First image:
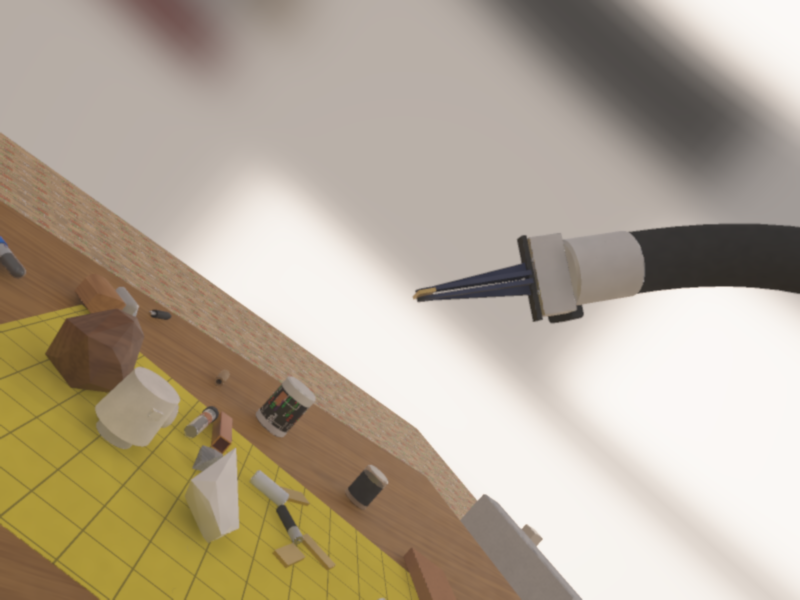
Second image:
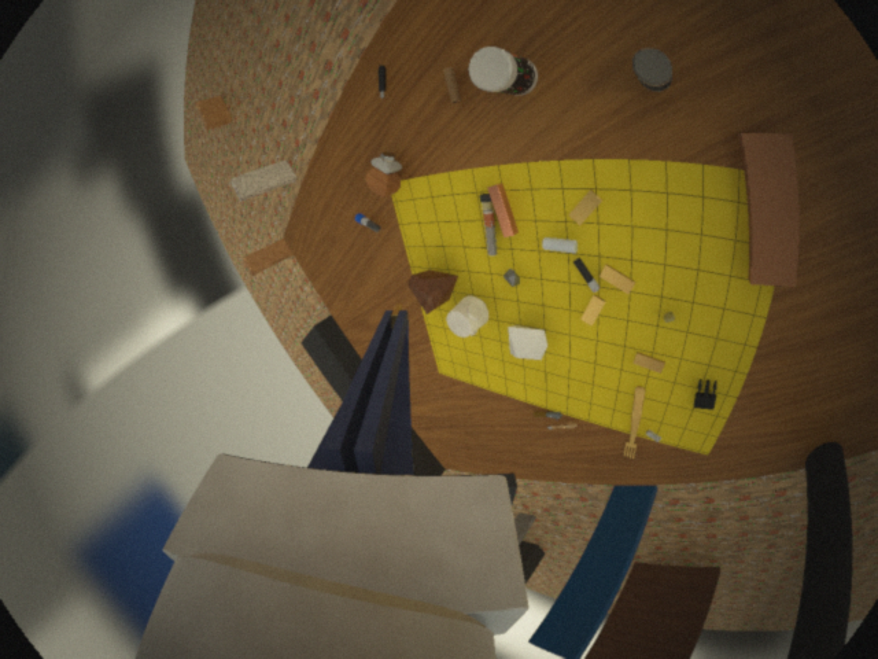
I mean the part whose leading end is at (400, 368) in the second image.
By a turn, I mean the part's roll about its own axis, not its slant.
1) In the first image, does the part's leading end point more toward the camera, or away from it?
Toward
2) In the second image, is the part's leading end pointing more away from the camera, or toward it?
Away
